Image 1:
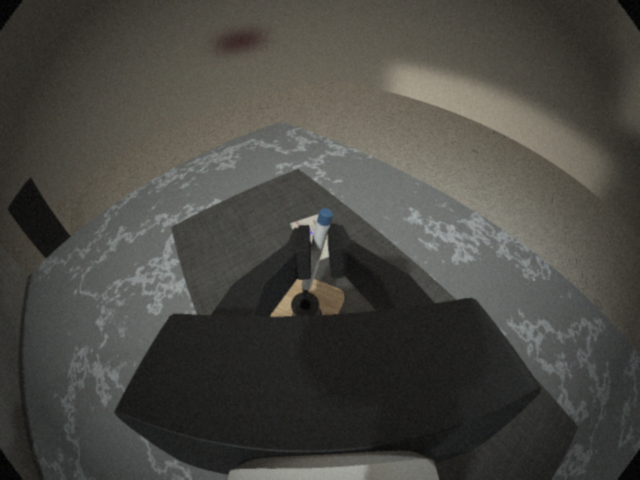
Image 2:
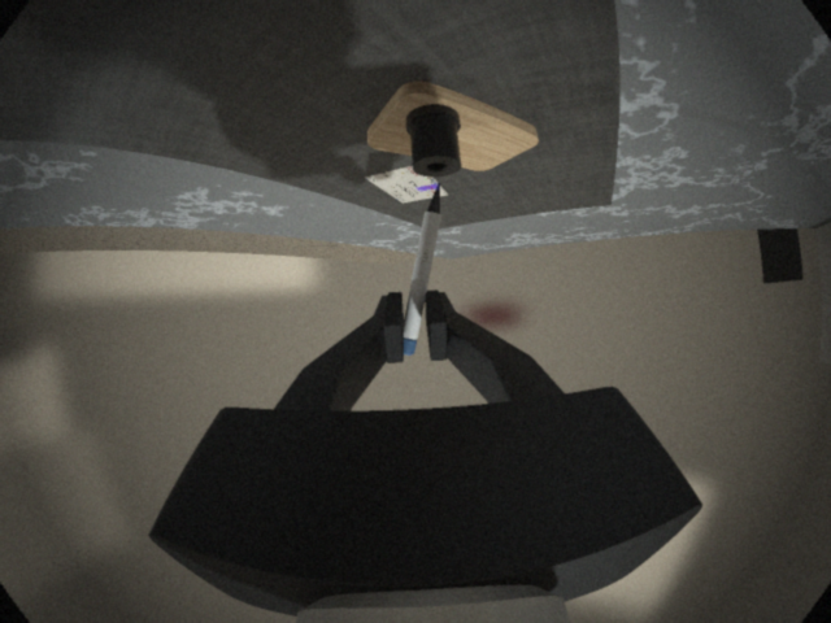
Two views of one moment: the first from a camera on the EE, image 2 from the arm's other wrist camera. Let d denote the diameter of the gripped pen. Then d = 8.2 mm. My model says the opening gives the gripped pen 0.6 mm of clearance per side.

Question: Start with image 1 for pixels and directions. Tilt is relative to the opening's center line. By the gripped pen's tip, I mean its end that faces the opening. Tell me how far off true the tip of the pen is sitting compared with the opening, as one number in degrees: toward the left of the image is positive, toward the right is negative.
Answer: 15°
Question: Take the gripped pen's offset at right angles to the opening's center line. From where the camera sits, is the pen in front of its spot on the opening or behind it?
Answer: behind
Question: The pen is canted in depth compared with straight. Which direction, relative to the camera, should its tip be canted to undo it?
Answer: Away from the camera
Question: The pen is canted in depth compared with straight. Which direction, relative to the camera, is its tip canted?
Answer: Toward the camera
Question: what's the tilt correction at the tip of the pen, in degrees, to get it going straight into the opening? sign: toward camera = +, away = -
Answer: -4°
